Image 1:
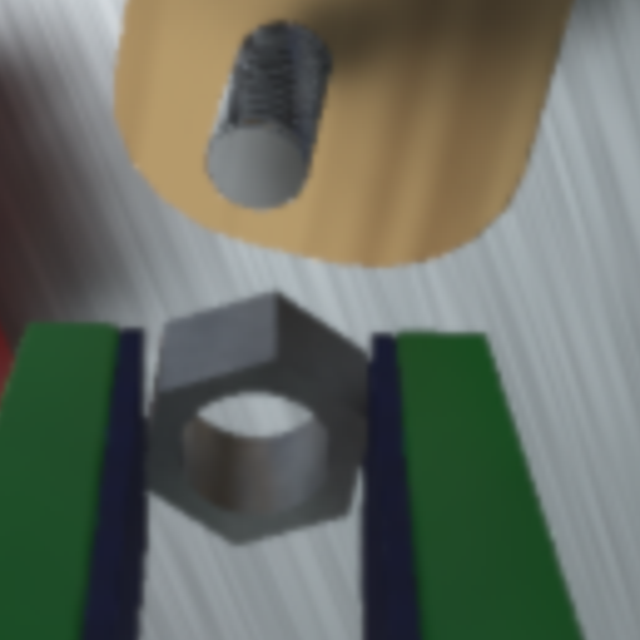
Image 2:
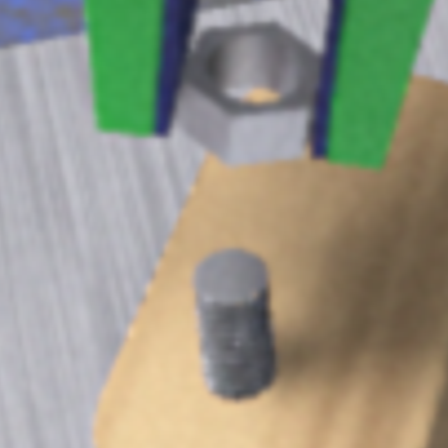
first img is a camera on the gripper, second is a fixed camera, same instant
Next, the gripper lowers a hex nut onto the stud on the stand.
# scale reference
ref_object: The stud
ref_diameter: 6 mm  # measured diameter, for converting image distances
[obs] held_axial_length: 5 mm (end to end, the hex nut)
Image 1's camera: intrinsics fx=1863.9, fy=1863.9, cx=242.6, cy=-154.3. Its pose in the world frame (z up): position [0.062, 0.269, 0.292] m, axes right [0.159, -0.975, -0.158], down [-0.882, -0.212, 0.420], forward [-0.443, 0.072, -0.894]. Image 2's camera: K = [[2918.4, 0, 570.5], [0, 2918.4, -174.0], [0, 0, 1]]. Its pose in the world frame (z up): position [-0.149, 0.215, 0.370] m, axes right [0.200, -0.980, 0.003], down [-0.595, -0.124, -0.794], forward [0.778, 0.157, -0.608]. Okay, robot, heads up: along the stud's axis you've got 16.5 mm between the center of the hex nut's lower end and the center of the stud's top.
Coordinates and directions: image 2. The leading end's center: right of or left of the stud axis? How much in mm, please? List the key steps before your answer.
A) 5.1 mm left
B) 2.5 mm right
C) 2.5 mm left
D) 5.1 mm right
Leading end at (249, 119), stud at (230, 274)
Gap along the axis ≈ 16.5 mm
Pushed straight on, it lands at (263, 277)
Its miss has a component of 32.4 px right
Scale that way ≈ 13.13 px/mm
Offset = 32.4 / 13.13 = 2.5 mm
So: B

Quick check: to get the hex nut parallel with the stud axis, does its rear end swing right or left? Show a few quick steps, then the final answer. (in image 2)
Leading end at (249, 119)
10 mm back along its center line: (259, 17)
If it were straight, that would be at (240, 16)
The difference has a component of 19.4 px right
At about 14.14 px/mm, that's 19.4 / 14.14 = 1.4 mm
Its rear end leans asin(1.4 / 10) = 8° that way, so its leading end points left
So: Left

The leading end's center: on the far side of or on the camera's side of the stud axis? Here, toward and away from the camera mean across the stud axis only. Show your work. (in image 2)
Image 2: leading end at (249, 119), stud at (230, 274)
Image 1: leading end at (256, 378), stud at (256, 169)
Let g be the gap along the axis, d the offset away from image 2's camera, and s the offset to the right in image 2
s ≈ 2.5 mm
In image 2 it looks 11.0 mm out along the axis: 0.7 g + 0.72 d - 0.01 s = 11.0
In image 1 it looks 9.5 mm out along the axis: 0.59 g - 0.74 d - 0.32 s = 9.5
Solving: g = 16.5 mm, d = -0.7 mm
So: Camera's side
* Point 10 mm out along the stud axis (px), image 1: (226, 282)
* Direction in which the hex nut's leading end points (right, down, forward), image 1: [0.02, -0.41, 0.91]
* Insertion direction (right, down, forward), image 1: [0.16, -0.42, 0.89]
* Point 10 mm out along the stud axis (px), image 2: (221, 180)
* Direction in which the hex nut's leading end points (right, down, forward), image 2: [-0.14, 0.79, 0.60]
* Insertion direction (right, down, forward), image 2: [0.00, 0.79, 0.61]
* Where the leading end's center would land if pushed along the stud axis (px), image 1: (301, 177)

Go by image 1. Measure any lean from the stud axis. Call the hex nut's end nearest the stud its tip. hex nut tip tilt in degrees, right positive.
-8

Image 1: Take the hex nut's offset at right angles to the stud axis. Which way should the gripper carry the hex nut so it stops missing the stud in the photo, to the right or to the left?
It should carry it to the left.

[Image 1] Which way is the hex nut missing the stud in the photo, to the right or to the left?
It's missing it to the right.
